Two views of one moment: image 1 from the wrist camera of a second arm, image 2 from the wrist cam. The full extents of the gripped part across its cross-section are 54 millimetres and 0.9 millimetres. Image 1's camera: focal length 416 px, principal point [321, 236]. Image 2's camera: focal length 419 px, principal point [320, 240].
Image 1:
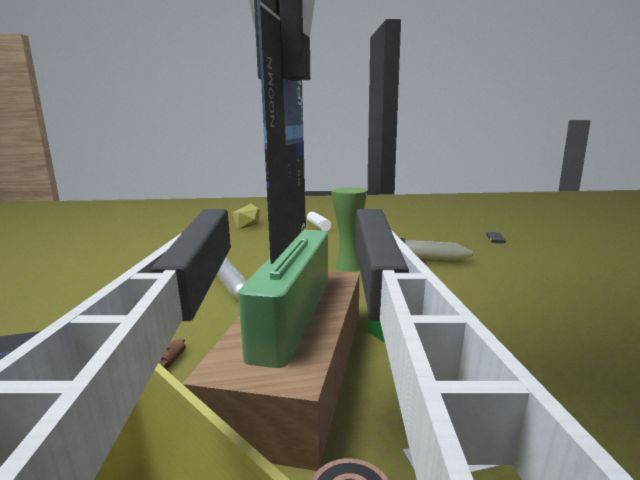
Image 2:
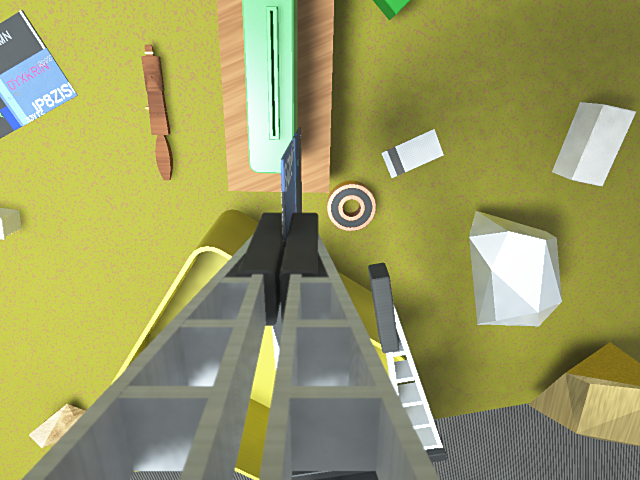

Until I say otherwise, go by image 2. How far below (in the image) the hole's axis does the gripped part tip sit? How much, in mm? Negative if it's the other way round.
48

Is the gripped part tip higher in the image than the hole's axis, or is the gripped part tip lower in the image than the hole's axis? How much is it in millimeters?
48 mm lower

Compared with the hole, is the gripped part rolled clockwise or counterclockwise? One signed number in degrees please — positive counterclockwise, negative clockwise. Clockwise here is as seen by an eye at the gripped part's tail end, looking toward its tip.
1

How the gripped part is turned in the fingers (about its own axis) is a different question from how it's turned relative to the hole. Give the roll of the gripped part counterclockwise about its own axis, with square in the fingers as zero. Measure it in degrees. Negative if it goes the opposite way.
0

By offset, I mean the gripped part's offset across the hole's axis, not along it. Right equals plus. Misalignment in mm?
13 mm

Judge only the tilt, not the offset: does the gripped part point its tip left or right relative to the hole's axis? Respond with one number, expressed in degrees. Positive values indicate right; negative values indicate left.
0

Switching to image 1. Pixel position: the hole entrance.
[290, 253]

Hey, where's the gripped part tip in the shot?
[290, 243]

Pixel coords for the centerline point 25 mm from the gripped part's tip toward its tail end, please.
[288, 184]

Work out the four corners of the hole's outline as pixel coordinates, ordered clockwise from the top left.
[301, 239], [303, 240], [277, 270], [275, 270]

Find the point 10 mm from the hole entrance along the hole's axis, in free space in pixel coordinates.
[290, 236]

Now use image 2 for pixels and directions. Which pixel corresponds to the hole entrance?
[272, 76]

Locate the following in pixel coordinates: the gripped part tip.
[300, 187]

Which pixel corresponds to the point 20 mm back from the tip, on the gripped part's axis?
[298, 198]

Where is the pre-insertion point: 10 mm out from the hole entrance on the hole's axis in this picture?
[270, 76]

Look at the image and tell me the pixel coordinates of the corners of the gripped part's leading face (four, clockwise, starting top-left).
[298, 130], [300, 130], [302, 239], [300, 239]

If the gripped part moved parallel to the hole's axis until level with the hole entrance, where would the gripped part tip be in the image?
[302, 177]

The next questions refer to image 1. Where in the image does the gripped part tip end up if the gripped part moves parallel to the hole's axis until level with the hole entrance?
[292, 289]
